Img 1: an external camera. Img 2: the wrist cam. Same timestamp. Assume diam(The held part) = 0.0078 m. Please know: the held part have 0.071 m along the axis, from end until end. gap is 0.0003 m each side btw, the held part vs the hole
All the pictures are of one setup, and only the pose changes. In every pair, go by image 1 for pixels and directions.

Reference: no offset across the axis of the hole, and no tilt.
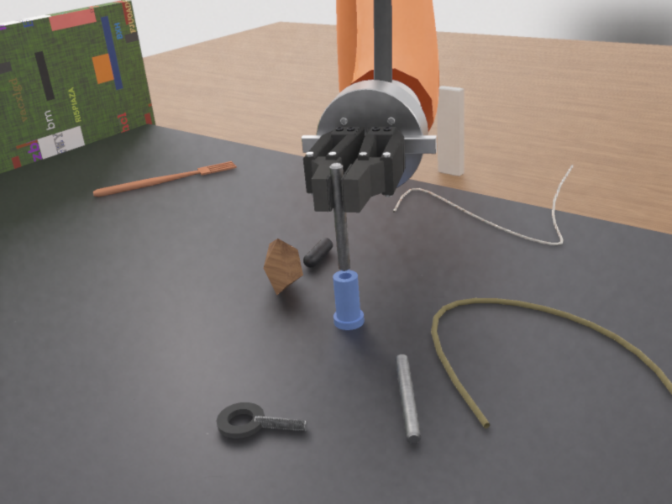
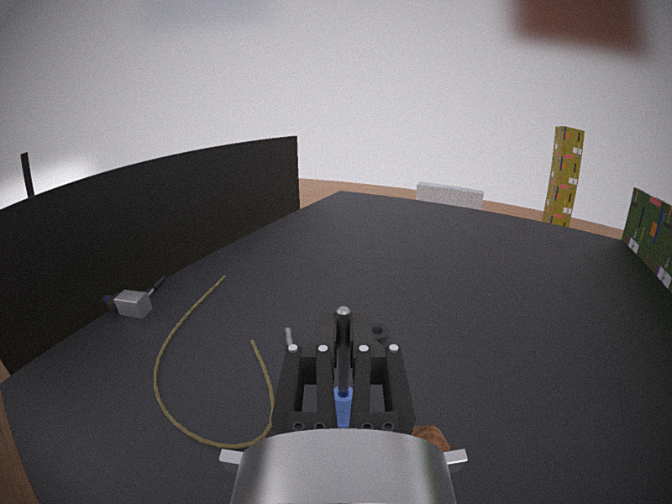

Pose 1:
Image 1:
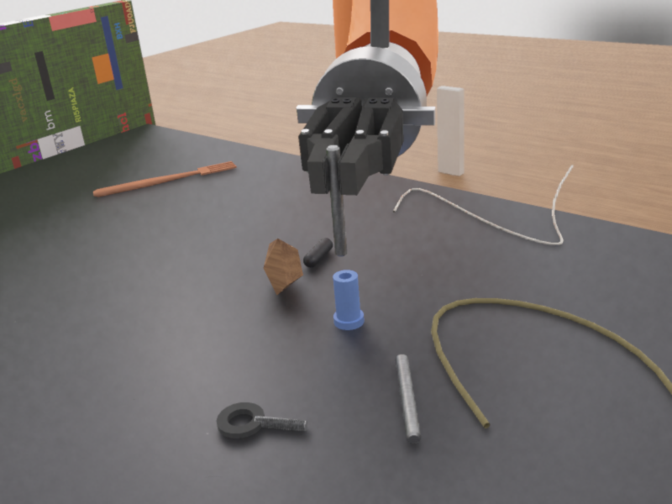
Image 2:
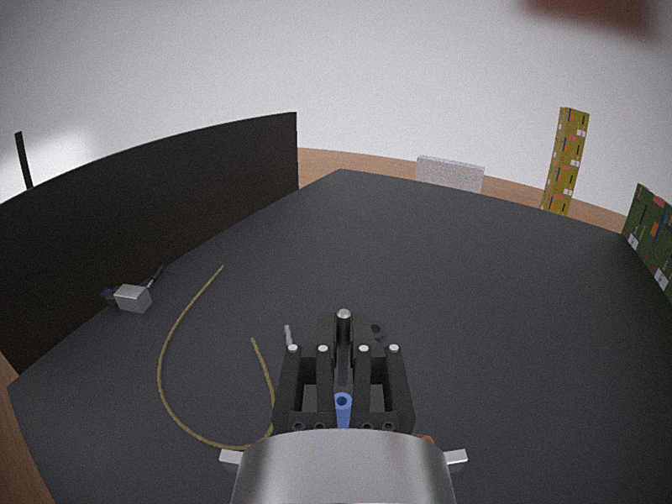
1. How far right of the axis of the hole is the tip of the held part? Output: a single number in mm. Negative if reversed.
-1.4
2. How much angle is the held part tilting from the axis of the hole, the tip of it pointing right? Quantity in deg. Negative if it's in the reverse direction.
0
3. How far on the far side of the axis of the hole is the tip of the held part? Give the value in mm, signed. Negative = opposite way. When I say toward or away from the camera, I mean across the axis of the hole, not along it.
-4.4
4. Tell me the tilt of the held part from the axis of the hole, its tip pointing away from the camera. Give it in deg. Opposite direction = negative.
0
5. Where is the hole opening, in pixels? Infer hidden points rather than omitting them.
(345, 275)

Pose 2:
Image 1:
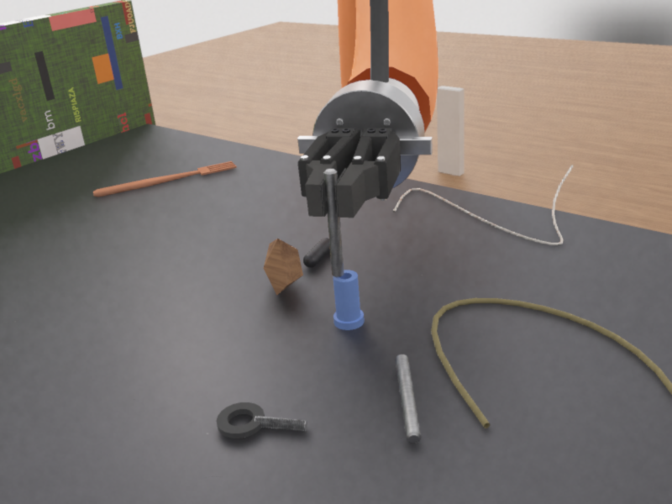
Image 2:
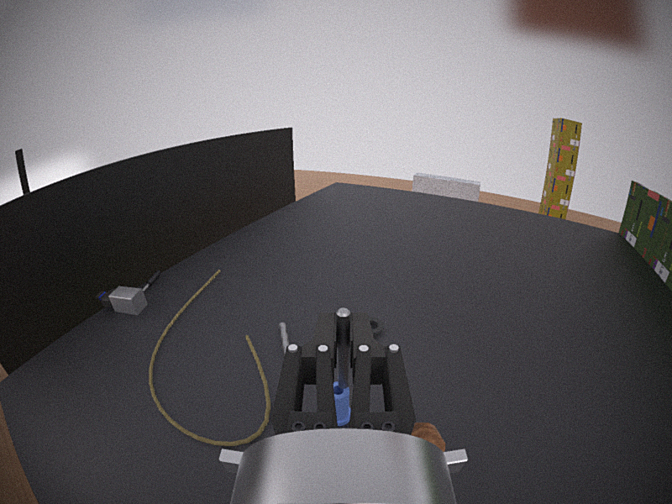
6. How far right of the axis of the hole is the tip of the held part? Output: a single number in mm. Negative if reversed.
-4.5
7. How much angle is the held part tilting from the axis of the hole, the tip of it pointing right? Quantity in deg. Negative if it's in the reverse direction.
-1
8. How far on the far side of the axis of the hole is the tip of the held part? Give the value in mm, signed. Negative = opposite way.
-1.8
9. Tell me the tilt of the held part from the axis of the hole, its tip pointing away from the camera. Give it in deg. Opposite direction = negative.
-2
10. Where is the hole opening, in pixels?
(345, 275)

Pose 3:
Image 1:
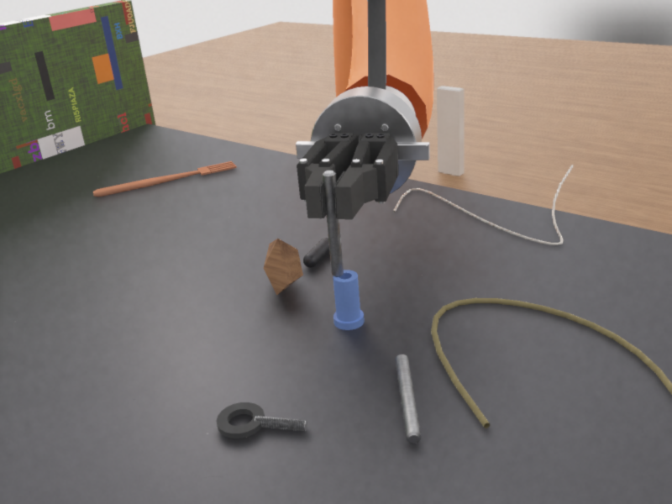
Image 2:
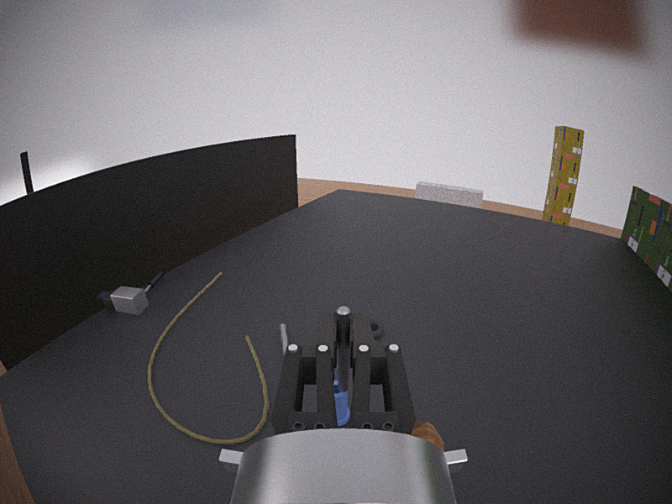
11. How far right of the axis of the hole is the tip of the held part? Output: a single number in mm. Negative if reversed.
-4.7
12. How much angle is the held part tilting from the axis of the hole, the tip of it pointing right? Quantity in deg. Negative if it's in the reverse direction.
0
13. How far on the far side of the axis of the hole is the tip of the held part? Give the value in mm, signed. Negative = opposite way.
+1.7
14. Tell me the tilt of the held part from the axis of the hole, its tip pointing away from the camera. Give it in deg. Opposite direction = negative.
0
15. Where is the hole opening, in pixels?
(345, 275)
